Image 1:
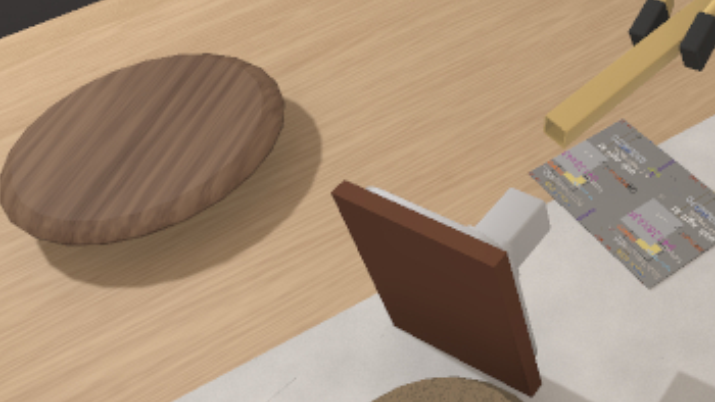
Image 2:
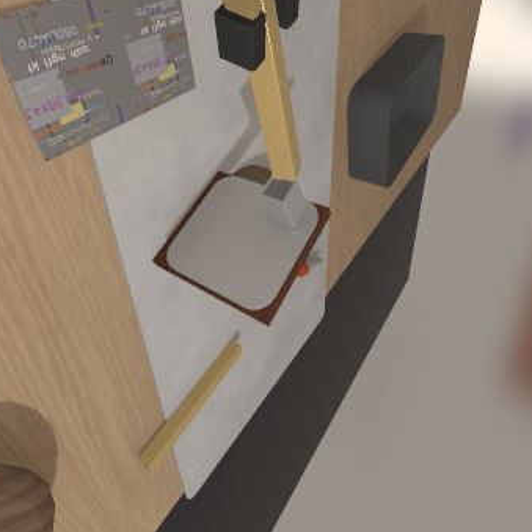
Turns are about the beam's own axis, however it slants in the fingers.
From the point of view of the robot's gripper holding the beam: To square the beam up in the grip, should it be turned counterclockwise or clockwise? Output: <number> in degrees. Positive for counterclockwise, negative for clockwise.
-16

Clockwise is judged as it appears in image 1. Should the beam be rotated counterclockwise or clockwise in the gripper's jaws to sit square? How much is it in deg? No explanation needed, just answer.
counterclockwise, 16°
